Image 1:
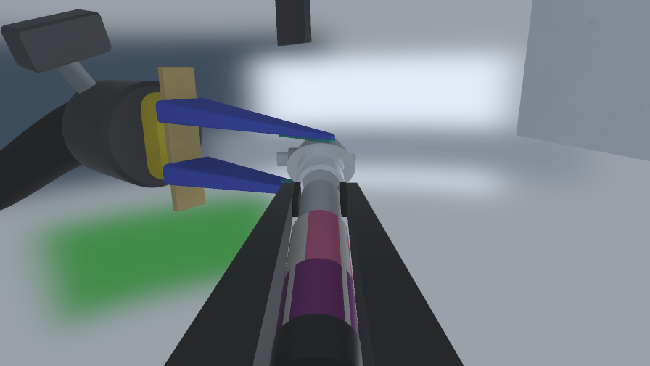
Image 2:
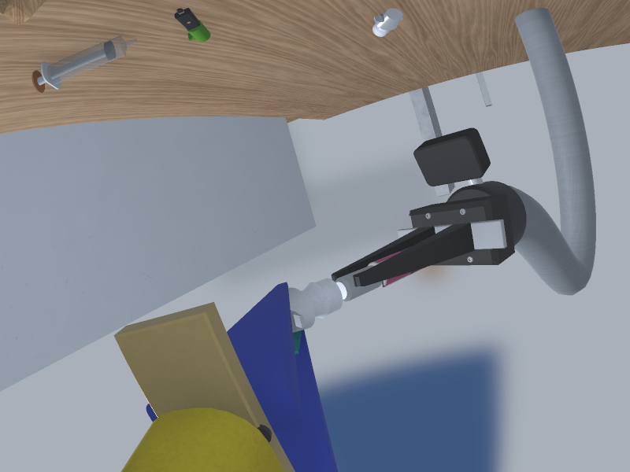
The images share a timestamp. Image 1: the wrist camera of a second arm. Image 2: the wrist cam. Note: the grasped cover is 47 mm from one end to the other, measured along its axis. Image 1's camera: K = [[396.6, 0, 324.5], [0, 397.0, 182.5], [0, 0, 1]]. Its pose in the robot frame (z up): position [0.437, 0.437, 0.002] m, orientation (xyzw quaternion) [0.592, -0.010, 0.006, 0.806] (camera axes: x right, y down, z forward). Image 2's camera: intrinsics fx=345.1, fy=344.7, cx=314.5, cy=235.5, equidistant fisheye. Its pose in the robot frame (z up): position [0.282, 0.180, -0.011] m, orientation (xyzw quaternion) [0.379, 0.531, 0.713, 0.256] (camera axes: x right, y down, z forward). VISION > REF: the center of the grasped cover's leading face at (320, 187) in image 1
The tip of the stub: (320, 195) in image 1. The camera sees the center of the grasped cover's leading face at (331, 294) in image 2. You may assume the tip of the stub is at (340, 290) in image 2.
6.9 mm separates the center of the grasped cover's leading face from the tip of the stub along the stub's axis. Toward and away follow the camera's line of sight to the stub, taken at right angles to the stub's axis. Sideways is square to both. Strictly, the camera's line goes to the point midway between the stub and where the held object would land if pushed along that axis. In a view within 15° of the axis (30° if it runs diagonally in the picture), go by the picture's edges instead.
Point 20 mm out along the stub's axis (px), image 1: (321, 176)
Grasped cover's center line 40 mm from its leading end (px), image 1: (321, 155)
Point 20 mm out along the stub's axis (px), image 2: (313, 302)
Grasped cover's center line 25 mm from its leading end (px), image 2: (295, 309)
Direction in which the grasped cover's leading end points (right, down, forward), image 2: [0.79, -0.22, 0.58]
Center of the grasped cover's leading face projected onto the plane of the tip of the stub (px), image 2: (340, 290)
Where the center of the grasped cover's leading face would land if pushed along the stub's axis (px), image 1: (320, 195)
